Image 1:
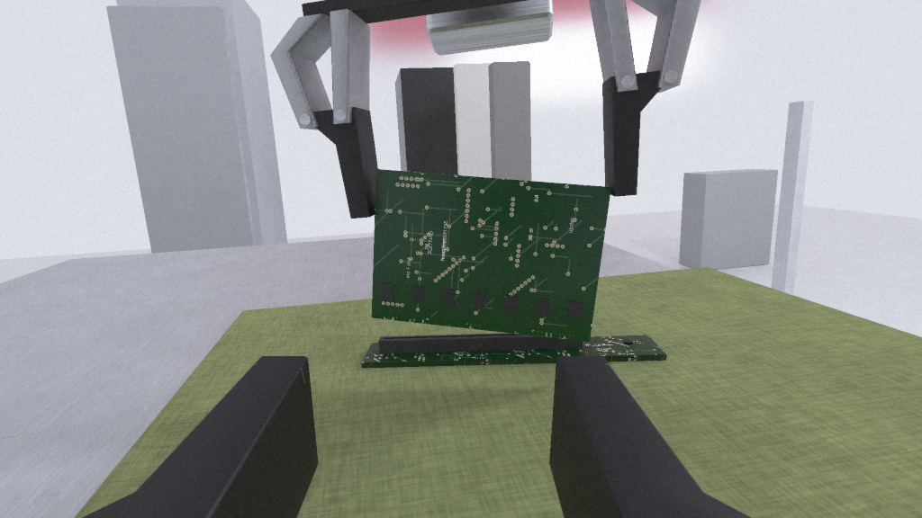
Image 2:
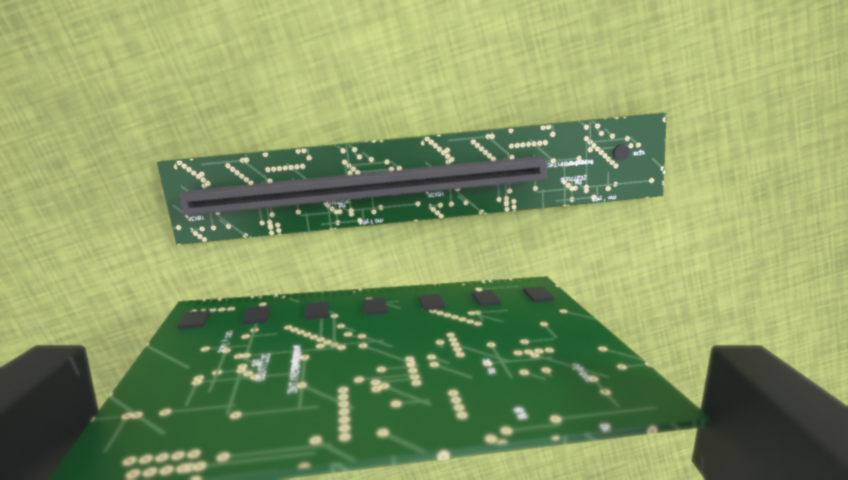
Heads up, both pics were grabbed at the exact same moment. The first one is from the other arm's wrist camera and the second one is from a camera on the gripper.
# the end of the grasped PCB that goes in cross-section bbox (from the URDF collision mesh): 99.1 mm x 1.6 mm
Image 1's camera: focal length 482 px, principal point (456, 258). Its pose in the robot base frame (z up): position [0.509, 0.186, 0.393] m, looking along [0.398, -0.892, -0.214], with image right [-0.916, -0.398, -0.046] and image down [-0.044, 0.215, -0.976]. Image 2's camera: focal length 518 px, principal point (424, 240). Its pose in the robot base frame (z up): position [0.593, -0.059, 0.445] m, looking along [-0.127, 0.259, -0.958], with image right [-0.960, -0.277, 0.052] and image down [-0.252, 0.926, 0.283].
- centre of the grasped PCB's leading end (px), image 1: (478, 329)
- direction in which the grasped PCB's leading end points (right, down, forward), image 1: [-0.07, 0.97, 0.22]
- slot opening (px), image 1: (479, 335)
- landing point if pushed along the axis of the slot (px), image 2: (375, 273)

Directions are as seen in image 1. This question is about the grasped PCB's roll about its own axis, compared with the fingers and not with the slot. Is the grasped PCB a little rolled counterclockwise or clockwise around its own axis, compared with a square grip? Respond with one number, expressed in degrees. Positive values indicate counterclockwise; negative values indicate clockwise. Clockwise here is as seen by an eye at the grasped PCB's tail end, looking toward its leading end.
0.4
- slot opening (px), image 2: (365, 187)
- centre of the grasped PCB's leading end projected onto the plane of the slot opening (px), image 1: (479, 356)
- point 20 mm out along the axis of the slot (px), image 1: (477, 298)
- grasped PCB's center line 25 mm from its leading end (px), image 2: (381, 330)
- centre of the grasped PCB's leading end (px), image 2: (373, 290)

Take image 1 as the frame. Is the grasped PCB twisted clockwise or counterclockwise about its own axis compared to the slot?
clockwise

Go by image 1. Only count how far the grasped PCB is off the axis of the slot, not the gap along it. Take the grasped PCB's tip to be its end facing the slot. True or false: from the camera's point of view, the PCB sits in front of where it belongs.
True

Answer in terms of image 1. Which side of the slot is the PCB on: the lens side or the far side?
the lens side

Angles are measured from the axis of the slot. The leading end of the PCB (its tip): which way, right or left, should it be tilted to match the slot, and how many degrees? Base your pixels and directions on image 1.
Right, 6.6°
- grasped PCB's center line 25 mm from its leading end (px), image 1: (482, 276)
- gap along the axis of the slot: 13.4 mm
